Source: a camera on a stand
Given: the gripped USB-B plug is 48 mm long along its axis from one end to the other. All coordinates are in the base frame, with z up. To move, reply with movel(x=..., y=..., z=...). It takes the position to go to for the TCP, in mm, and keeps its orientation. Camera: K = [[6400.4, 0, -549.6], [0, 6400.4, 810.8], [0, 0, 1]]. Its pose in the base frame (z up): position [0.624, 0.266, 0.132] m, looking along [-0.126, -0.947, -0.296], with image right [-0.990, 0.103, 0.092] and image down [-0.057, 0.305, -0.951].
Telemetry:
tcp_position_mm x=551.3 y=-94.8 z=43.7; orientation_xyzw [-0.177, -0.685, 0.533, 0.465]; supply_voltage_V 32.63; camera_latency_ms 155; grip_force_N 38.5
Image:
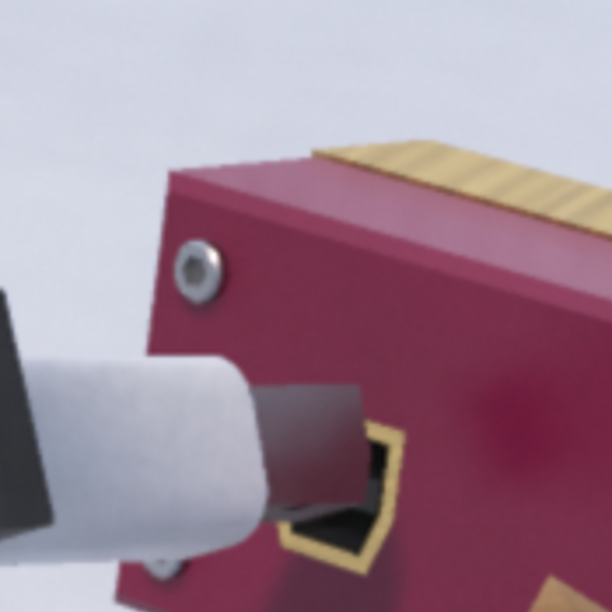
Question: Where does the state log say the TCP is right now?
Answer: x=551.3 y=-94.8 z=43.7
